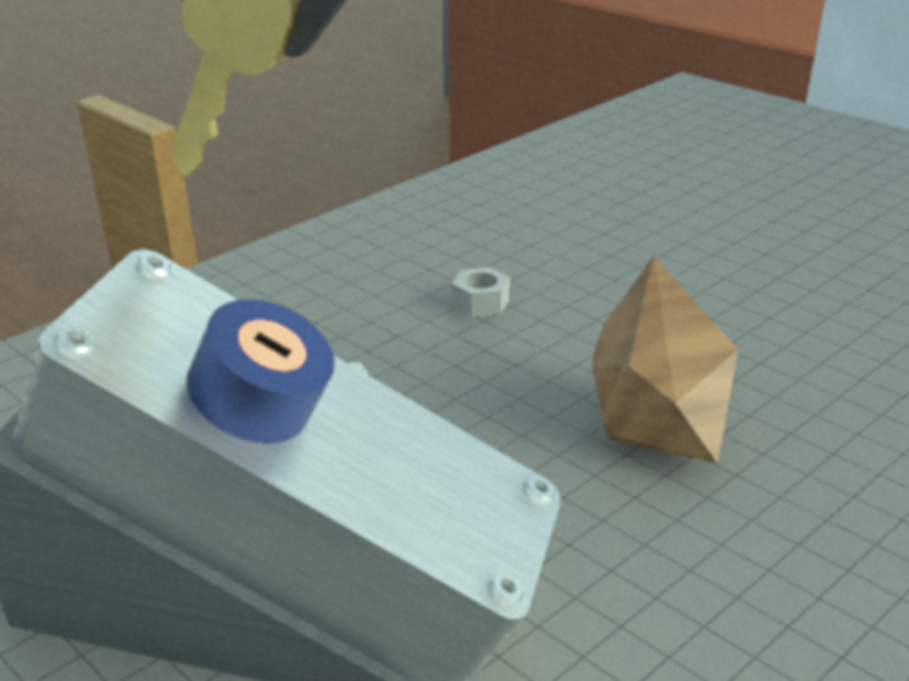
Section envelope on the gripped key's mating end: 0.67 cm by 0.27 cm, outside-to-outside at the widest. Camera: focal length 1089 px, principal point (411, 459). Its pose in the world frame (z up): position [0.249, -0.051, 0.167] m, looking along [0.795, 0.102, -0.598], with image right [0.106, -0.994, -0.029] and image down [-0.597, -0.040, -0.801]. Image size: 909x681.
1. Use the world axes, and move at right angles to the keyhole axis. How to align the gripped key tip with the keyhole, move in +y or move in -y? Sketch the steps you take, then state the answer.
Move right ≈ 26.7 mm, along [0.06, -0.89, -0.45]
Move away from the camera ≈ -35.6 mm, along [0.99, 0.01, 0.10]
y: 26.7 × -0.89 + -35.6 × 0.01 = -24.1 mm
Answer: -y
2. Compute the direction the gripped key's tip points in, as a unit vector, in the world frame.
[0.08, 0.45, -0.89]
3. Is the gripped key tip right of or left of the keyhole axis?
Left
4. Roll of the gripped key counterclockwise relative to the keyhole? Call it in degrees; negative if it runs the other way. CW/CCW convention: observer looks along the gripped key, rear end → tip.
0
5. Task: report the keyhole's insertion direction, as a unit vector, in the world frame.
[0.08, 0.45, -0.89]
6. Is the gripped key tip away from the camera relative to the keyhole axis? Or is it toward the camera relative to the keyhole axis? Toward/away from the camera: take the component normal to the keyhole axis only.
Away
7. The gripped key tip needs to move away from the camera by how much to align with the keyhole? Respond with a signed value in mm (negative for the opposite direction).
-35.6
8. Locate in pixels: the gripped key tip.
(185, 170)
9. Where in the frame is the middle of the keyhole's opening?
(272, 345)
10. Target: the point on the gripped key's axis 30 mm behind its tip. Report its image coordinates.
(231, 34)
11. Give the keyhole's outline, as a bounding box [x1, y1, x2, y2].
[251, 331, 292, 359]
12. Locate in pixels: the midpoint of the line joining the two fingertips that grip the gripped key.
(239, 26)
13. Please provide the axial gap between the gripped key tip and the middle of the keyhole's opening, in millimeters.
3.9 mm
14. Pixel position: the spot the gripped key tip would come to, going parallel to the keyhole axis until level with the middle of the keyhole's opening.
(179, 186)
